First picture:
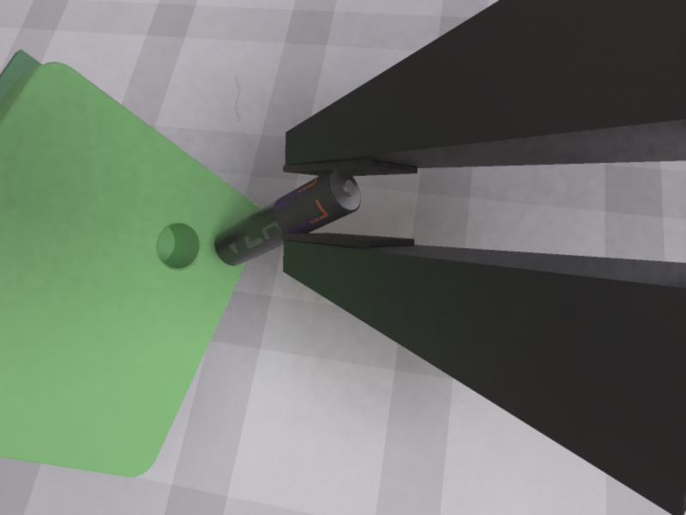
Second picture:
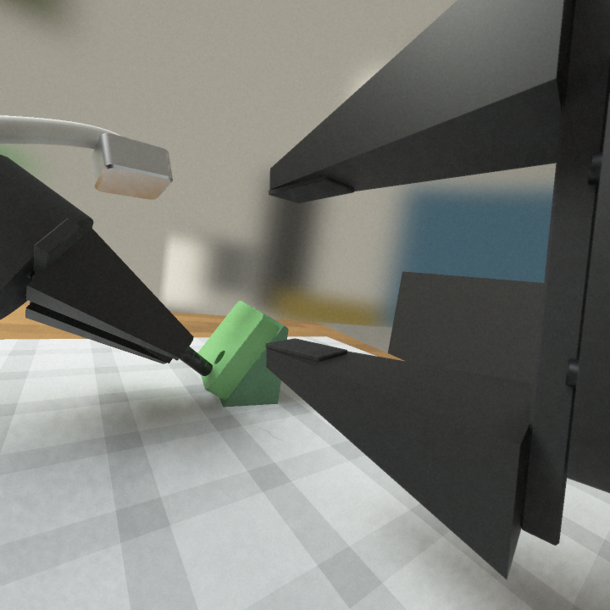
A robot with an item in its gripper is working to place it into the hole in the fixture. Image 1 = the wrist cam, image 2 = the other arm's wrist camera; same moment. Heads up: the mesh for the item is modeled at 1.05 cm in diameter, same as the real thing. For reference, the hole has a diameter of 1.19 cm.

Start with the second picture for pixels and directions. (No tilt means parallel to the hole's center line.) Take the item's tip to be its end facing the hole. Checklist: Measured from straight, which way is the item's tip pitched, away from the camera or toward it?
The tip is pitched 20° away from the camera.
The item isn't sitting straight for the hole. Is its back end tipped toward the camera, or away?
Toward
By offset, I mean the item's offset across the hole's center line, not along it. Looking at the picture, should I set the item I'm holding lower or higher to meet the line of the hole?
higher
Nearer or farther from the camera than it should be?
nearer
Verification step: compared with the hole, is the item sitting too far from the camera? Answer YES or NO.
NO
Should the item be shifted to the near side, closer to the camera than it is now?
No
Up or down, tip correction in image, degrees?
Up 5°
